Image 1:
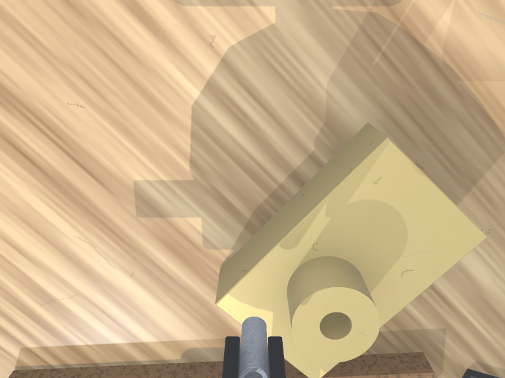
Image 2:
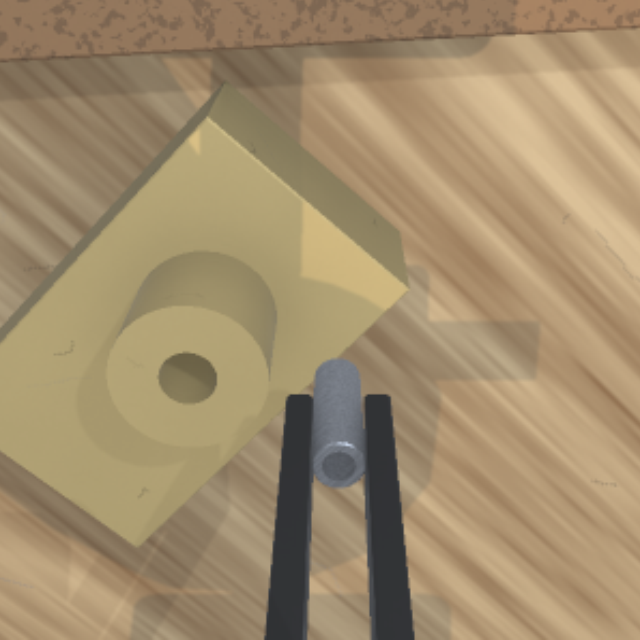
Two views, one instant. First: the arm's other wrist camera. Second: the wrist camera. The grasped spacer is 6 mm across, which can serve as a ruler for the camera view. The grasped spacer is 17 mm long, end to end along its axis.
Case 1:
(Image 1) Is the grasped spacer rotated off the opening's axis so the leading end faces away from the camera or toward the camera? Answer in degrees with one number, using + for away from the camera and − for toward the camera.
-1

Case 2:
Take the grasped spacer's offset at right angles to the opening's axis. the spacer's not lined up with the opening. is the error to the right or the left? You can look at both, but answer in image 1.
to the left

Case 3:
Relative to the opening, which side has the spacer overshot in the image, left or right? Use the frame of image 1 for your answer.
Left
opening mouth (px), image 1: x=335, y=326
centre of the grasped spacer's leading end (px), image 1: x=254, y=327
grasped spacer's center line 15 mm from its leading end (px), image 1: x=253, y=370
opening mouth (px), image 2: x=187, y=378
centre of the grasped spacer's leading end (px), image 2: x=337, y=378
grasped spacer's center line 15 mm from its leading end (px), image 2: x=338, y=452
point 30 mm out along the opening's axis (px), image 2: x=136, y=556
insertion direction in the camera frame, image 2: [0.00, -0.29, 0.96]
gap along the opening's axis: 0.2 mm
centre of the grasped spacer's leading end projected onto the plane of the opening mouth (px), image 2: x=337, y=377
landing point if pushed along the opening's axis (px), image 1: x=254, y=326
